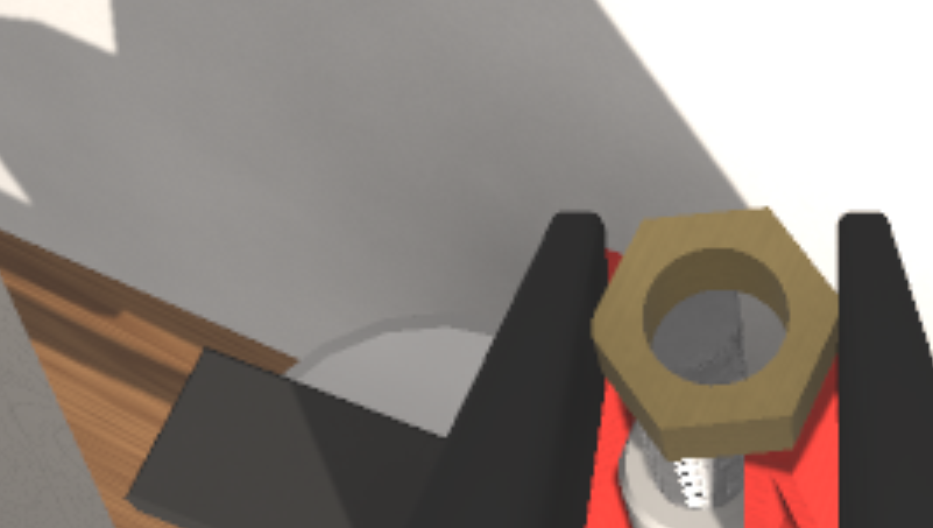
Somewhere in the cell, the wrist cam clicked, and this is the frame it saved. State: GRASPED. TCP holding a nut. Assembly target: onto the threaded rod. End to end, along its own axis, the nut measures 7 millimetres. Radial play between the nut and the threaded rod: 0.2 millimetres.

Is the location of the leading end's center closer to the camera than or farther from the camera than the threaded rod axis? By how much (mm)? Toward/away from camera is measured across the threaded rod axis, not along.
Closer, 3 mm

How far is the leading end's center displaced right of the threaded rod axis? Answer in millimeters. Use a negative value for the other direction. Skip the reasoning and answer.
2

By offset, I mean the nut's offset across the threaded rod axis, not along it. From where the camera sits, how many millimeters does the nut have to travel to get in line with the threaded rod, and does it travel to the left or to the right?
2 mm, to the left

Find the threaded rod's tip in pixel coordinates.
[676, 309]

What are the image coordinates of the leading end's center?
[720, 354]

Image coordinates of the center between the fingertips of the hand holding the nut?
[722, 280]

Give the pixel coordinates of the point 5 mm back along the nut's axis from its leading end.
[716, 326]

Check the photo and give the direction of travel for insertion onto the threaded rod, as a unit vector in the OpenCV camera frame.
[0.00, 0.40, 0.92]

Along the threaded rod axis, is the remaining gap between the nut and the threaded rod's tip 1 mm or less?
Yes

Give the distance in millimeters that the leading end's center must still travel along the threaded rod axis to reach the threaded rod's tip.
0 mm

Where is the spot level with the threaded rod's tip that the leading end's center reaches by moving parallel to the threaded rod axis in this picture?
[720, 355]
